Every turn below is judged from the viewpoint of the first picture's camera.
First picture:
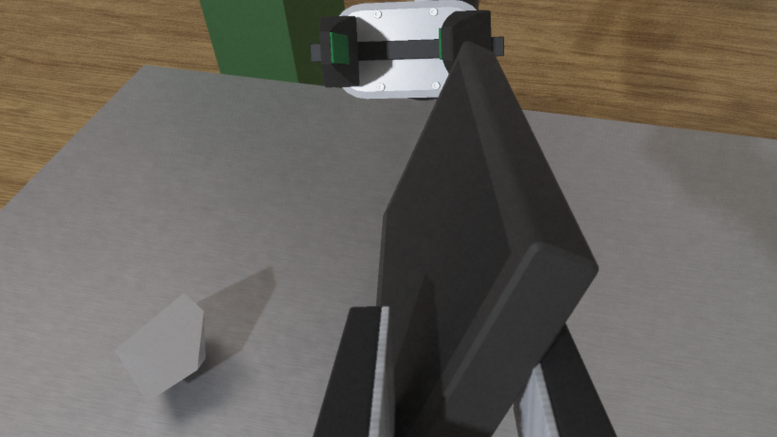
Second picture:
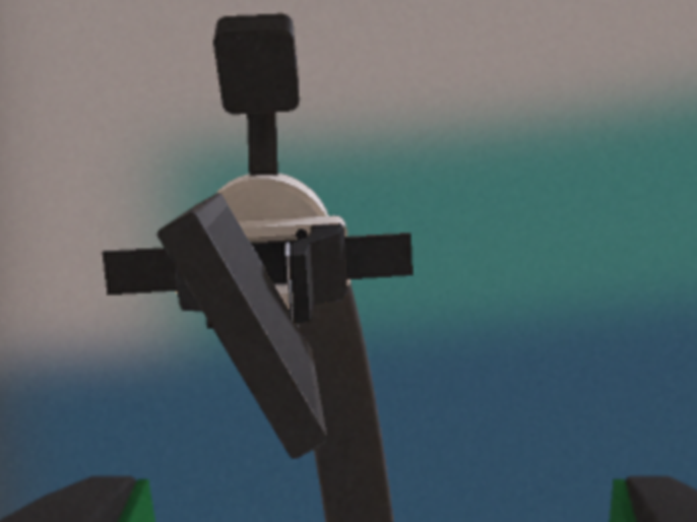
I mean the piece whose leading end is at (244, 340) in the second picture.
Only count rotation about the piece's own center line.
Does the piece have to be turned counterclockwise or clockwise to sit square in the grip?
counterclockwise

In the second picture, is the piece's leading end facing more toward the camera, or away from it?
toward
